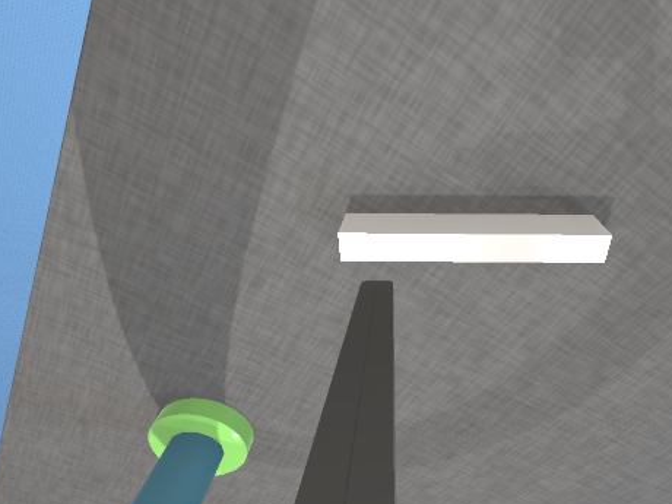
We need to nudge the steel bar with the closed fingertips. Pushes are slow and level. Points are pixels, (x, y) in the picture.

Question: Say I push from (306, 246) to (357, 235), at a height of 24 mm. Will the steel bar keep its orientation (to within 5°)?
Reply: Yes
